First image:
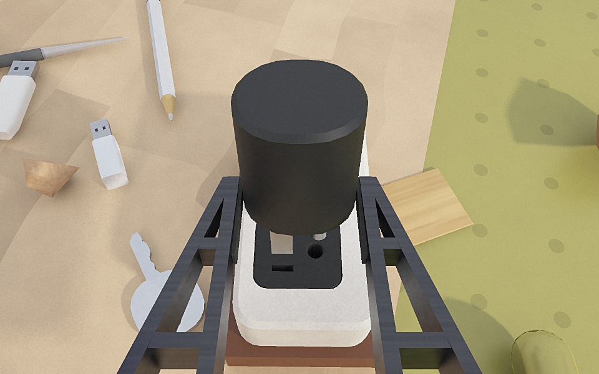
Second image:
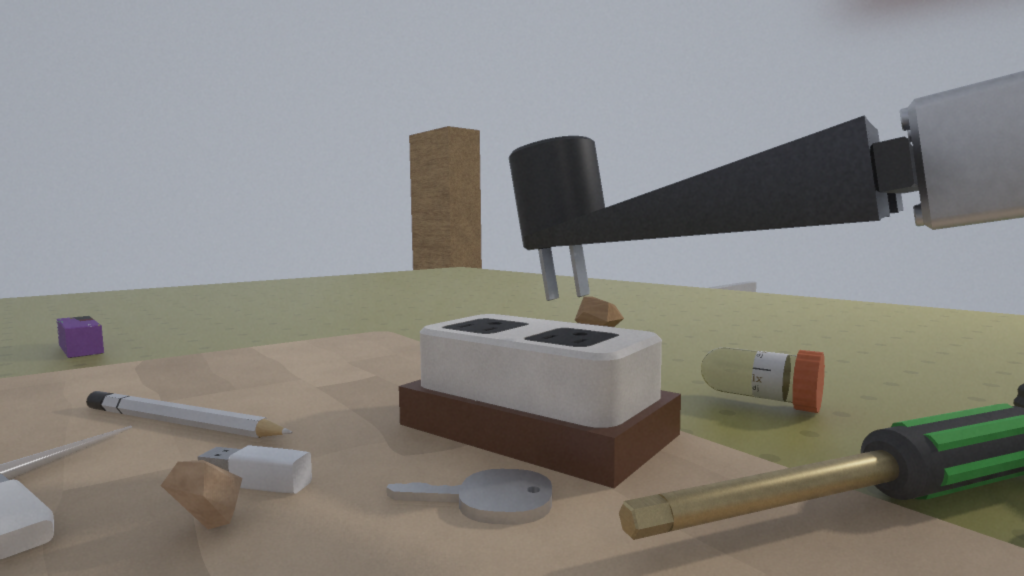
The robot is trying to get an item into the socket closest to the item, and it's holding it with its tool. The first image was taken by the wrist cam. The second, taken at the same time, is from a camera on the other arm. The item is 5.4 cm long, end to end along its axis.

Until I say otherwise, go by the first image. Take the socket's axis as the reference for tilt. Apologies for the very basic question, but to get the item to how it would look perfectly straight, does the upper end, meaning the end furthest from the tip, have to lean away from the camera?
No
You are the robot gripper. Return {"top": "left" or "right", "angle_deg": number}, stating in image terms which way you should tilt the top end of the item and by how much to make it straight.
{"top": "right", "angle_deg": 3}
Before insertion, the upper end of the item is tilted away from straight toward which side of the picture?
Left
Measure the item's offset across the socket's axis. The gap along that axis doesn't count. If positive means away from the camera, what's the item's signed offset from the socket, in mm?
-1 mm
